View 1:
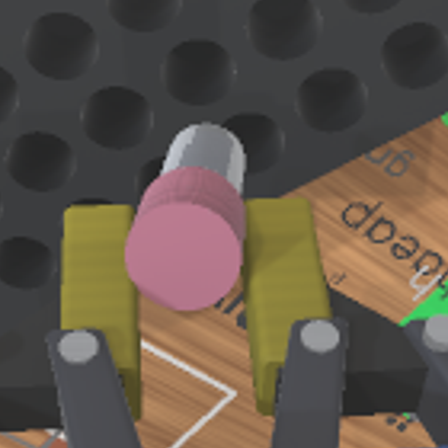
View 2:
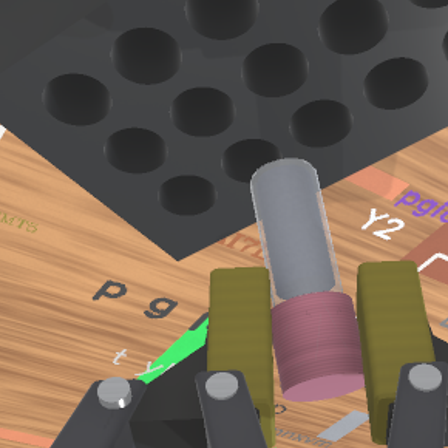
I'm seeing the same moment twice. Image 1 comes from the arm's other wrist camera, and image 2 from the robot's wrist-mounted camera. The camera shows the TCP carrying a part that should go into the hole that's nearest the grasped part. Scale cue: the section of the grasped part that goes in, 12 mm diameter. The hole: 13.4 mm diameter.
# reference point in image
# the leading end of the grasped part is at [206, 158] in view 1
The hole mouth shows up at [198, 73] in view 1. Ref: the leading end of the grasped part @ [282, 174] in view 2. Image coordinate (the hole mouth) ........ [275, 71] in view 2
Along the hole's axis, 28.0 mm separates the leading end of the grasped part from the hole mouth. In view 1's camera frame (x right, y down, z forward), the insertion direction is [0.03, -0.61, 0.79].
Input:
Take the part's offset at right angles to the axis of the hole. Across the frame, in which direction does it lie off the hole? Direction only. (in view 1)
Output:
right

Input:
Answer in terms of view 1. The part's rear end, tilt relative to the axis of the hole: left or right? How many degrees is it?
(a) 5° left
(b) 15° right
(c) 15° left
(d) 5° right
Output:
a

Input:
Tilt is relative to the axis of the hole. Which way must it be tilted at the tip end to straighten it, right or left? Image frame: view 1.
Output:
left

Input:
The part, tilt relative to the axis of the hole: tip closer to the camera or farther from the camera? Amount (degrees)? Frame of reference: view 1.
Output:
farther, 15°
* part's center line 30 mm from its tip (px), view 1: [189, 228]
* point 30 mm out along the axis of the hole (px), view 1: [200, 163]
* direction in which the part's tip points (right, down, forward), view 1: [0.13, -0.39, 0.91]
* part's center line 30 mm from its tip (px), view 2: [314, 332]
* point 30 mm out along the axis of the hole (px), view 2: [289, 183]
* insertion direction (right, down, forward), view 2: [-0.09, -0.81, 0.58]
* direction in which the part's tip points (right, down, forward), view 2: [-0.18, -0.92, 0.35]
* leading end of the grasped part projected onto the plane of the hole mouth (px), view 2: [269, 69]
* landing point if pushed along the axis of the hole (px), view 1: [204, 74]
